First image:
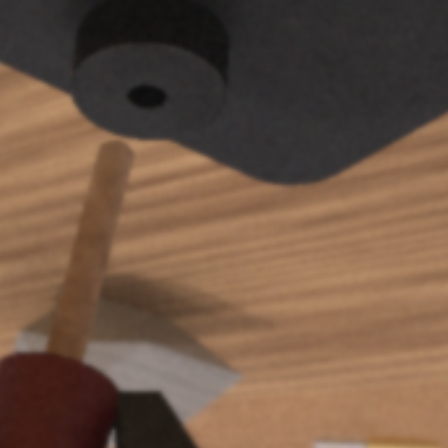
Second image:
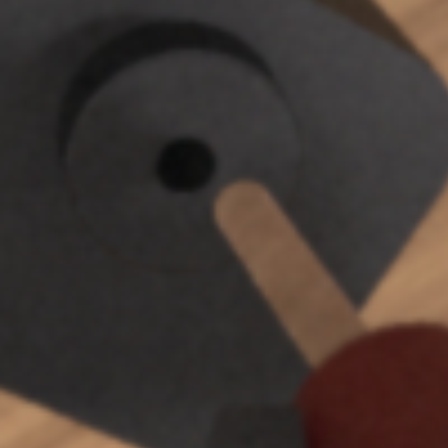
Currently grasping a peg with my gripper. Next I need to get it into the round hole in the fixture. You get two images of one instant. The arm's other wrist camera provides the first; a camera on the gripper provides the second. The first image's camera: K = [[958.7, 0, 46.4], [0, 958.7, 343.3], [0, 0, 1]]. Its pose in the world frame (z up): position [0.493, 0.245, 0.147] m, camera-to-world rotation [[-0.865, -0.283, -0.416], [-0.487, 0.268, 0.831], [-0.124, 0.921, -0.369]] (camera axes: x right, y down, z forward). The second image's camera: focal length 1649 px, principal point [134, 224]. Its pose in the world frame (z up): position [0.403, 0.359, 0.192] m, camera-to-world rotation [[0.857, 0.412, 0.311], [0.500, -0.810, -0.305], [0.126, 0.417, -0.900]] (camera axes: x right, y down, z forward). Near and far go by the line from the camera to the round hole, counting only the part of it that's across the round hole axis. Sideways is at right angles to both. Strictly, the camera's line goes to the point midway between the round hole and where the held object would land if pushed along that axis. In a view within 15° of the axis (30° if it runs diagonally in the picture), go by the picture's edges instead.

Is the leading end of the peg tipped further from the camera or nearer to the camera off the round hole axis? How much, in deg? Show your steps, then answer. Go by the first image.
Leading end at [117, 148]
30 mm back along its center line: [57, 383]
If it were straight, that would be at [89, 391]
The difference has a component of 2.4 px nearer to the camera
At about 3.19 px/mm, that's 2.4 / 3.19 = 0.8 mm
Its back end leans asin(0.8 / 30) = 2° that way, so its leading end points further from the camera
Answer: further, 2°
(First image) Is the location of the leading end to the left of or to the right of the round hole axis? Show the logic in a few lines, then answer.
Leading end at [117, 148], round hole at [147, 97]
Gap along the axis ≈ 7.4 mm
Pushed straight in, it lands at [123, 95]
Its miss has a component of 23.5 px to the left
Scale that way ≈ 8.44 px/mm
Offset = 23.5 / 8.44 = 2.8 mm
Answer: left
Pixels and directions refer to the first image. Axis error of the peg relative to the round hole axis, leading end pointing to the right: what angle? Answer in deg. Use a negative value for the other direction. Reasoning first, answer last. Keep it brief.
Leading end at [117, 148]
30 mm back along its center line: [57, 383]
If it were straight, that would be at [89, 391]
The difference has a component of 33.3 px to the left
At about 9.59 px/mm, that's 33.3 / 9.59 = 3.5 mm
Its back end leans asin(3.5 / 30) = 7° that way, so its leading end points to the right
Answer: 7
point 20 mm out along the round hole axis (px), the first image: [131, 246]
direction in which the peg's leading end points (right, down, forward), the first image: [0.24, -0.89, 0.38]
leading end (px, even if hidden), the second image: [239, 204]
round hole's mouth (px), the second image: [186, 166]
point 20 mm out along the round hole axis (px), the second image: [233, 283]
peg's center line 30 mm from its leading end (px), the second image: [395, 425]
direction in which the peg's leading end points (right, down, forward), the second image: [-0.24, -0.43, 0.87]
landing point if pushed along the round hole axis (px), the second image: [222, 165]
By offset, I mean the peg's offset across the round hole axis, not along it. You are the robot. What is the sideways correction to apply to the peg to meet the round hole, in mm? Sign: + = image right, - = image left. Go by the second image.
-2.6 mm
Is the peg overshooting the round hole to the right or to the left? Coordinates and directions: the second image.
right
